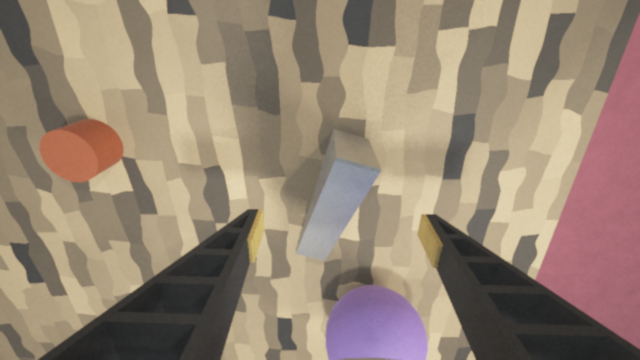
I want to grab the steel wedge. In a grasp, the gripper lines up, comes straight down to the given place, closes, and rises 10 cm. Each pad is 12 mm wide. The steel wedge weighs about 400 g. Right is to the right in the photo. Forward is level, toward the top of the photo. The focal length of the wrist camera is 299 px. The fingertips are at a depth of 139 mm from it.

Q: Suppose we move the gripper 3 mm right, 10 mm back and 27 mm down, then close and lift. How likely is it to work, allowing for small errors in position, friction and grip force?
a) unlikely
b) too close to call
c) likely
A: b

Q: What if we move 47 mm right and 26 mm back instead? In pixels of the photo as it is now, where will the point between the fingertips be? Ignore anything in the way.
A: [434, 267]

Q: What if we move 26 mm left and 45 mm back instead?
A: [289, 293]

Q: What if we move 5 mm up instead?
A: [341, 228]

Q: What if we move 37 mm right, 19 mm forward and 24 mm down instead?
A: [412, 164]
